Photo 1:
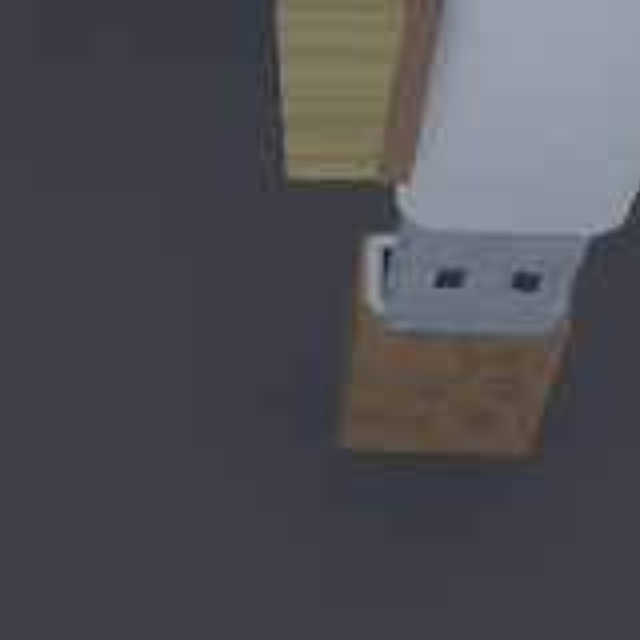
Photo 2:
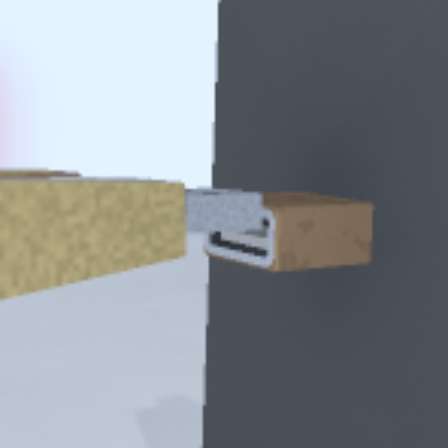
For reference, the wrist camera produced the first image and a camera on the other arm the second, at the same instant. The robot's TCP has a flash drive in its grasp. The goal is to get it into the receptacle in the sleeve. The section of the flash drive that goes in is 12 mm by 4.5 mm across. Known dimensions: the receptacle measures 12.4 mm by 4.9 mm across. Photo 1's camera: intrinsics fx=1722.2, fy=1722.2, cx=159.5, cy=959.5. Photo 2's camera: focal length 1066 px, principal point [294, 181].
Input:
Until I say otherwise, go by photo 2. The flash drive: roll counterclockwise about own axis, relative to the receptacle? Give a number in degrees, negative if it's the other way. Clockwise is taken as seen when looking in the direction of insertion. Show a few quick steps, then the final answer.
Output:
Across its tip, its midline runs from [235, 226] to [236, 190]
Matched to the receptacle, that would run from [235, 225] to [236, 190]
So it's rolled about 2° counterclockwise
So: +2
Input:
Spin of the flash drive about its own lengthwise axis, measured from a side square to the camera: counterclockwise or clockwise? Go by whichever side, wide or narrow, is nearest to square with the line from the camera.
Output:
Clockwise
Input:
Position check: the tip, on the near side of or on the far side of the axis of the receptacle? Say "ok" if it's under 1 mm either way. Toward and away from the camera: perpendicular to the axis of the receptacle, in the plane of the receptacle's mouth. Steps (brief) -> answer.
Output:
Photo 2: tip at [236, 208], receptacle at [238, 232]
Photo 1: tip at [468, 307], receptacle at [465, 277]
Let g be the gap along the axis, d the offset away from photo 2's camera, and s the offset downward in photo 2
s ≈ -3.0 mm
In photo 2 it looks 0.1 mm out along the axis: 0.8 g + 0.6 d + 0.01 s = 0.1
In photo 1 it looks 0.7 mm across the axis (right is positive): 0.93 d - 0.36 s = 0.7
Solving: g = 0.5 mm, d = -0.4 mm
So: ok
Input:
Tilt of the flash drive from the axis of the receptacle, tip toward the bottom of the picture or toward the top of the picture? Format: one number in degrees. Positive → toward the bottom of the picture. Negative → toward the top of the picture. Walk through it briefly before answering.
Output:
Tip at [236, 208]
10 mm back along its center line: [167, 210]
If it were straight, that would be at [169, 211]
The difference has a component of 0.7 px toward the top of the picture
At about 8.33 px/mm, that's 0.7 / 8.33 = 0.1 mm
Its tail end leans asin(0.1 / 10) = 1° that way, so its tip points toward the bottom of the picture
So: +1
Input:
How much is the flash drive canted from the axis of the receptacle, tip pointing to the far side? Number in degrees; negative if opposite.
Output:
-3
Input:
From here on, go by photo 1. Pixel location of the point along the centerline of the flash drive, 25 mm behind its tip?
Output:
[562, 25]
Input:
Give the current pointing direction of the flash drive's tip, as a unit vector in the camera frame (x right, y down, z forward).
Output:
[-0.05, 0.30, 0.95]
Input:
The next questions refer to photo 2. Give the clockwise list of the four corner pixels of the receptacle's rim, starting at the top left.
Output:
[210, 207], [269, 218], [267, 258], [209, 244]
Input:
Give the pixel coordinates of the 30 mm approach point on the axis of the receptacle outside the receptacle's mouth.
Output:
[17, 245]
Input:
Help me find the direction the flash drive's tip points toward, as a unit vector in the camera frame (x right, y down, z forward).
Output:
[0.80, -0.01, 0.60]
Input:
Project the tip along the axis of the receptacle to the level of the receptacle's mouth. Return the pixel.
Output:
[239, 208]
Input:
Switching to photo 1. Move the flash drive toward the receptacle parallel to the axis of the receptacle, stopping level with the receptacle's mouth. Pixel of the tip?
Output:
[466, 312]
